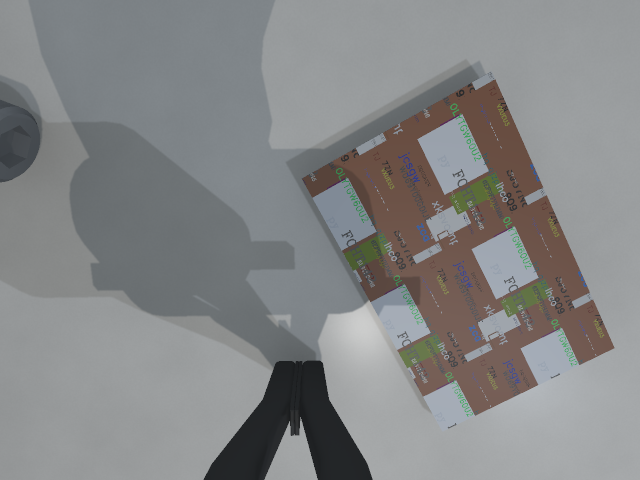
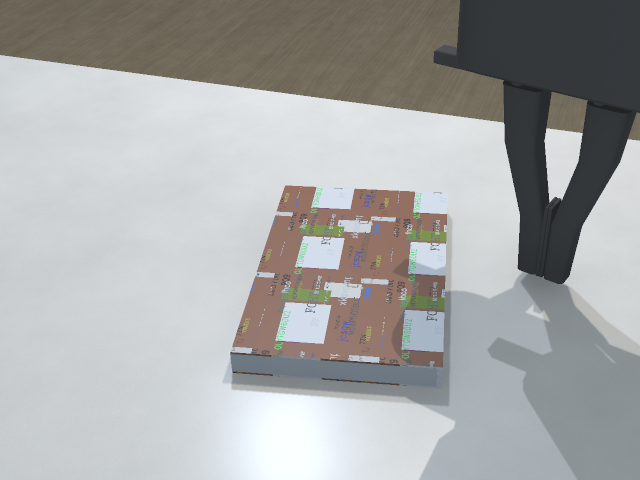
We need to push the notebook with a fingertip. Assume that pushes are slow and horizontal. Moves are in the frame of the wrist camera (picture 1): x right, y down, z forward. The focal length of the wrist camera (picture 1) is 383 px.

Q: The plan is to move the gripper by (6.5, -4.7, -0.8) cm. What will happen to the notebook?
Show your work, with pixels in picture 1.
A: The push goes from (299, 371) to (442, 272).
In picture 1, it goes mostly right.
The center of mass is at (460, 263).
The push's line passes through the center of mass.
Pushing right, through the center of mass, slides it with almost no turn.
Answer: It slides along with almost no turn.

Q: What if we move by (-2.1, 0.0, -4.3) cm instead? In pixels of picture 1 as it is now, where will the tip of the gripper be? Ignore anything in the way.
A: (232, 412)

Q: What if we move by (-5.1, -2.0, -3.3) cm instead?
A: (161, 349)

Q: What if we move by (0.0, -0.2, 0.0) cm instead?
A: (299, 366)

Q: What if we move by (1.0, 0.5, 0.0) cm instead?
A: (321, 382)

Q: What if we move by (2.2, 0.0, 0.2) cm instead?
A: (346, 369)

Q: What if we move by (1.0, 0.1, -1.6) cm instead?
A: (321, 386)

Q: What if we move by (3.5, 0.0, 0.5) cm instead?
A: (373, 368)
